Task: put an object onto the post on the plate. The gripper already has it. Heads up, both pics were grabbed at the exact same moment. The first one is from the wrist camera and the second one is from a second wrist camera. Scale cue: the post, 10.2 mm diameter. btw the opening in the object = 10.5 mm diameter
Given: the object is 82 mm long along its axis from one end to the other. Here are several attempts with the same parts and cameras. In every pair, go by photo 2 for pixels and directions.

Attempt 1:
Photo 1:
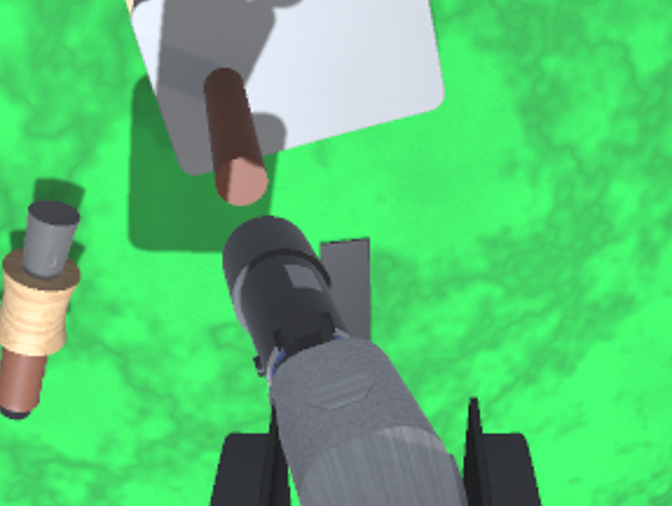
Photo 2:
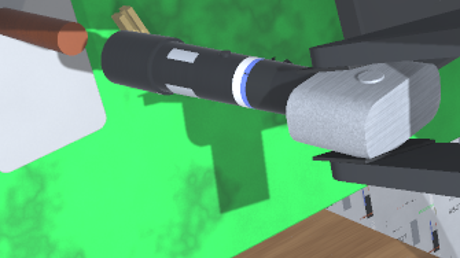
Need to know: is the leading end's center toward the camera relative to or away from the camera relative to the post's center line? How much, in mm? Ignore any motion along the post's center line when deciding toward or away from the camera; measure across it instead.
Away, 0.6 mm
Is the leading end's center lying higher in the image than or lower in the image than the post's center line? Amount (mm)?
Lower, 1.5 mm
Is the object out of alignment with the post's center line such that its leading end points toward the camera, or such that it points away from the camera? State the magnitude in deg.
Toward, 12°
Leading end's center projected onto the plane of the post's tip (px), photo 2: (73, 44)

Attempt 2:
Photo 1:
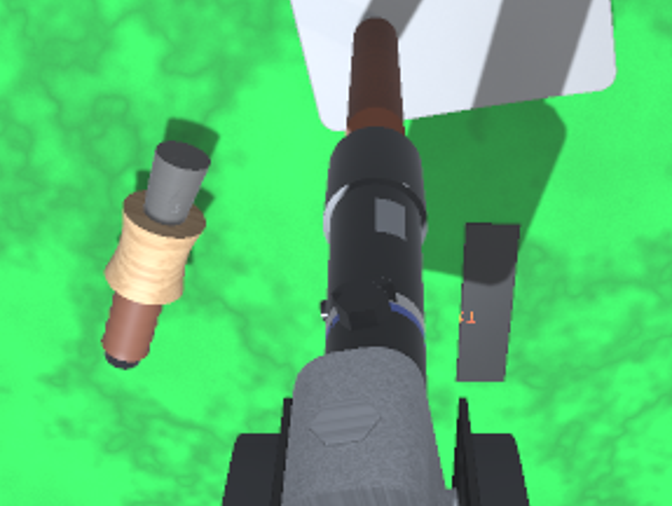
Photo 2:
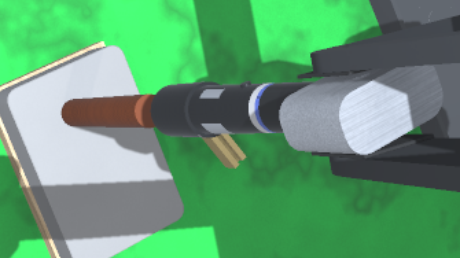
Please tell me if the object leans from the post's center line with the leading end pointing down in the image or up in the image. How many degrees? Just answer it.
0°
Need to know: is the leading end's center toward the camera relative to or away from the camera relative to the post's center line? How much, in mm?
0.0 mm
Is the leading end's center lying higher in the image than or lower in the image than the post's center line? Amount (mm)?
0.0 mm
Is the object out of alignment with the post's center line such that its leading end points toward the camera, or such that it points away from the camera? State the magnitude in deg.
0°
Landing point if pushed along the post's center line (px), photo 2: (150, 111)

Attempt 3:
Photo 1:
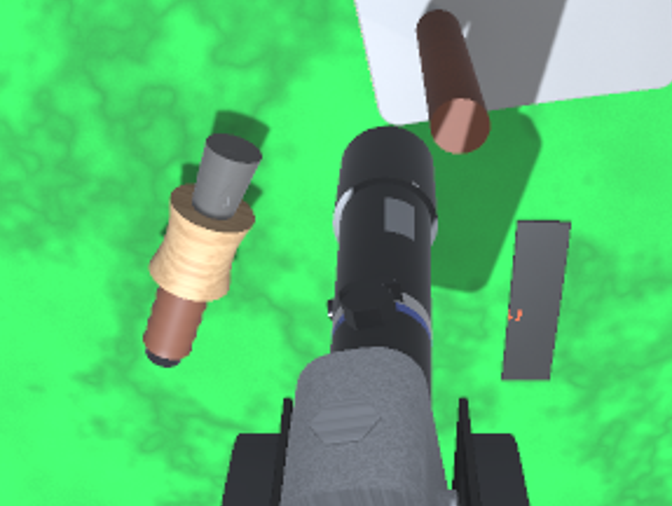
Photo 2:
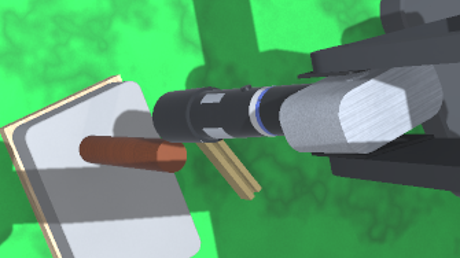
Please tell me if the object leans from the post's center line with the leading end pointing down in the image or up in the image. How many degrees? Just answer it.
Down, 1°
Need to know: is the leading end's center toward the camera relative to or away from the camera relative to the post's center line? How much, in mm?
Toward, 5.8 mm
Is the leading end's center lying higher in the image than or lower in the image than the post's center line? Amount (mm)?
Higher, 11.3 mm
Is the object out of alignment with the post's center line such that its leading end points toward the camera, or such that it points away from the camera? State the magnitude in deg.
0°
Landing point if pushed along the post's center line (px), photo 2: (156, 117)

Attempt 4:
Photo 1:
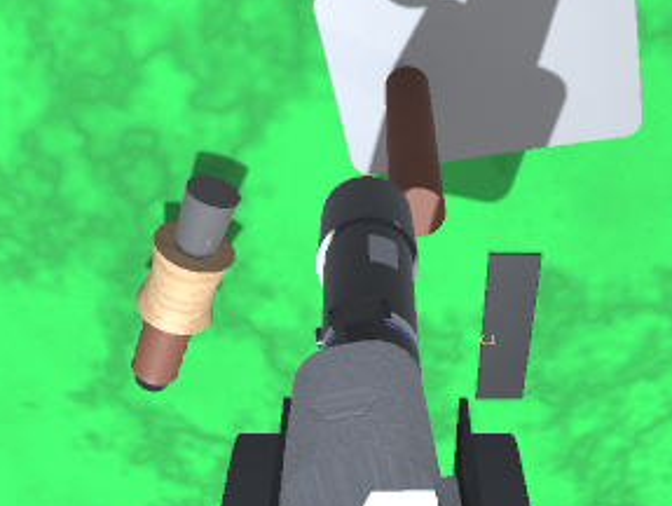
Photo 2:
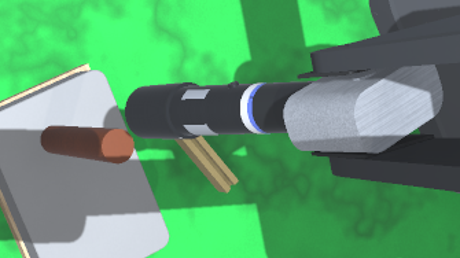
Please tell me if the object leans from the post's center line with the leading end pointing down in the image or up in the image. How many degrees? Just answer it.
Down, 2°
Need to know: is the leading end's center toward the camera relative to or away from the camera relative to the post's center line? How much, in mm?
Away, 3.2 mm
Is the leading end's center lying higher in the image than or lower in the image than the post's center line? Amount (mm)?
Higher, 10.0 mm
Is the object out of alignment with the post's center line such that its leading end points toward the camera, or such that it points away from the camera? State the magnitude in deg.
Toward, 10°
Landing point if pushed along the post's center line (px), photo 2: (129, 112)

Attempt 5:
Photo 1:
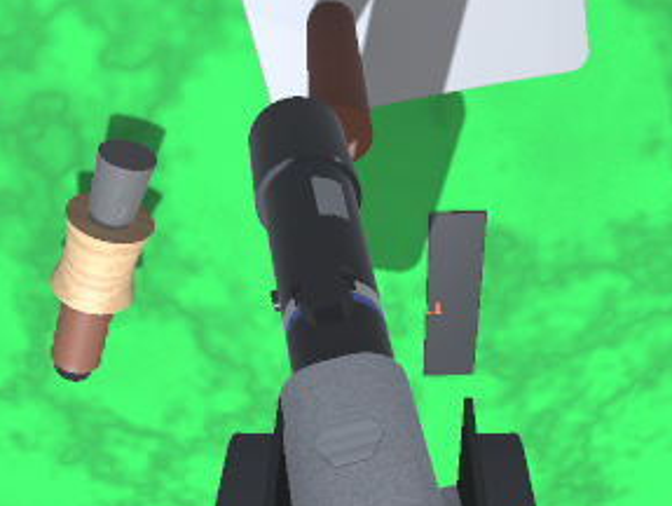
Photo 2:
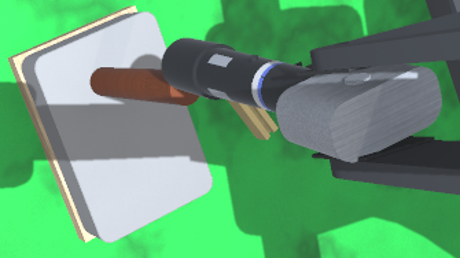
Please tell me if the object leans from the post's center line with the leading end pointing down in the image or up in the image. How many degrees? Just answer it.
Up, 6°
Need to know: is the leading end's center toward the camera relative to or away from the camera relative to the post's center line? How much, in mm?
Toward, 1.4 mm
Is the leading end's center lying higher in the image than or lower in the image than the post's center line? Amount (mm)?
Higher, 6.8 mm
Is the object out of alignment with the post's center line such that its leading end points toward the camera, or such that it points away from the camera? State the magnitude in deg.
Away, 1°
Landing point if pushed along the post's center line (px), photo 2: (183, 63)
